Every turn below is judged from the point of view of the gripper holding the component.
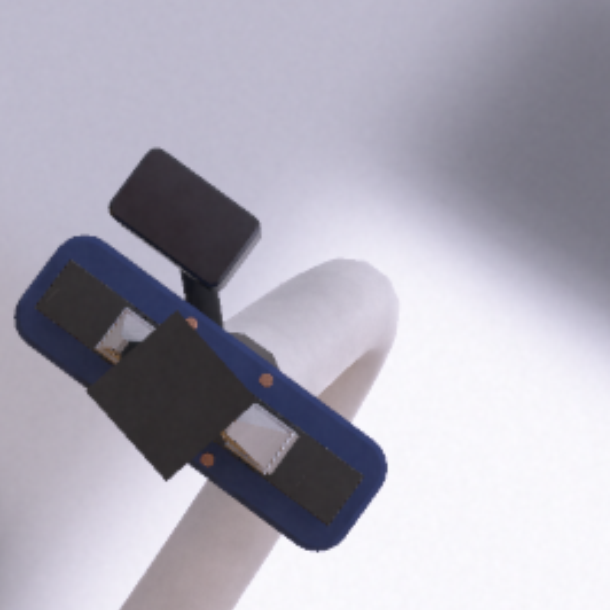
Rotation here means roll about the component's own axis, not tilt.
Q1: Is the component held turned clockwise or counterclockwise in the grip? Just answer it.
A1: counterclockwise
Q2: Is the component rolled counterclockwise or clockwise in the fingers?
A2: counterclockwise
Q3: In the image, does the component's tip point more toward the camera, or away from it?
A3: toward
